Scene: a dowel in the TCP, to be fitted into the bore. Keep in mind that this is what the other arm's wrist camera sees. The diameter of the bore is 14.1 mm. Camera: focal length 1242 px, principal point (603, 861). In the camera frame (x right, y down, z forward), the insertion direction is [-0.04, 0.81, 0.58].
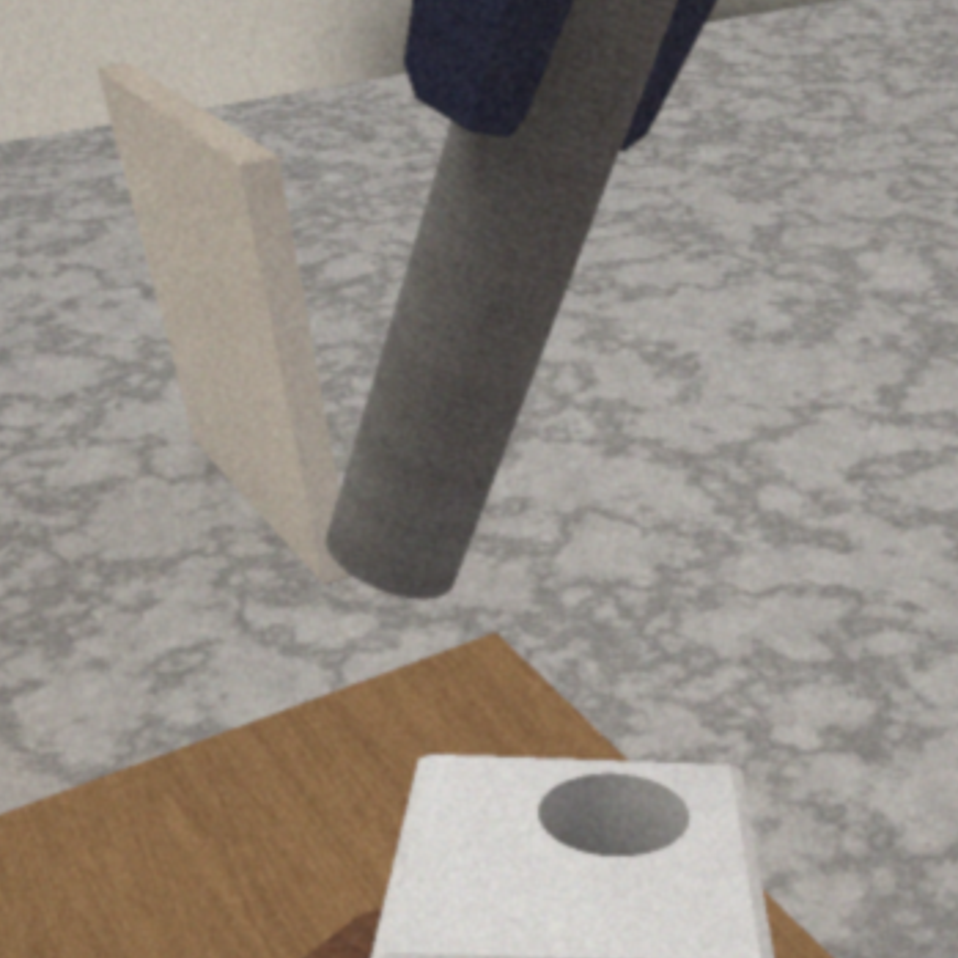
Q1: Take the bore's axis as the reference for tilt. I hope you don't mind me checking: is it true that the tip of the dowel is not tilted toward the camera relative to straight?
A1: Yes
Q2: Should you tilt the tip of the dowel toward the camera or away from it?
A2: toward
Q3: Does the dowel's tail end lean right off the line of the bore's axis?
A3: yes
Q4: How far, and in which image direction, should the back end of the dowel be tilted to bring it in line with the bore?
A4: 20° to the left
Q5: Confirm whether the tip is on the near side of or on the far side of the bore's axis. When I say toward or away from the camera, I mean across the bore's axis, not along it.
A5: far side
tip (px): (391, 559)
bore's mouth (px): (613, 812)
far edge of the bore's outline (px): (608, 773)
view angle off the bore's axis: 57°
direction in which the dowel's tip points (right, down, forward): [-0.39, 0.71, 0.59]
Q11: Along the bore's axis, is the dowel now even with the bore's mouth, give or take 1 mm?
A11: no
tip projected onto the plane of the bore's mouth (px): (402, 735)
